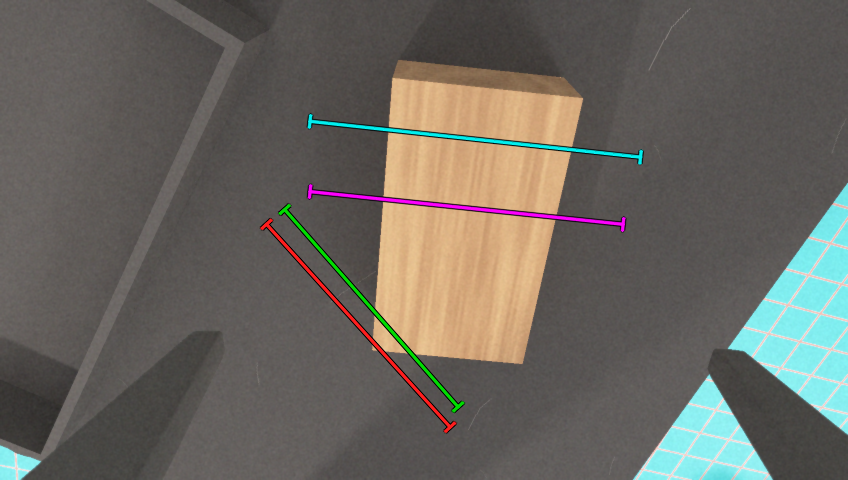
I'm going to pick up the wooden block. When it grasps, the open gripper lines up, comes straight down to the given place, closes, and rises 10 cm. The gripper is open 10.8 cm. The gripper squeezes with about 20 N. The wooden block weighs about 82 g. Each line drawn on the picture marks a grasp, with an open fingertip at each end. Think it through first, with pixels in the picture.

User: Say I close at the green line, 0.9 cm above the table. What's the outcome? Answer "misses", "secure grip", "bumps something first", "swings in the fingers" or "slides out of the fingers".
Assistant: Open fingertips: [284, 209] and [458, 406]
Way in: clear.
The fingers overlap it by 1.9 cm from their tips.
They meet a corner or a slope.
That's too steep for friction to hold.
Answer: slides out of the fingers
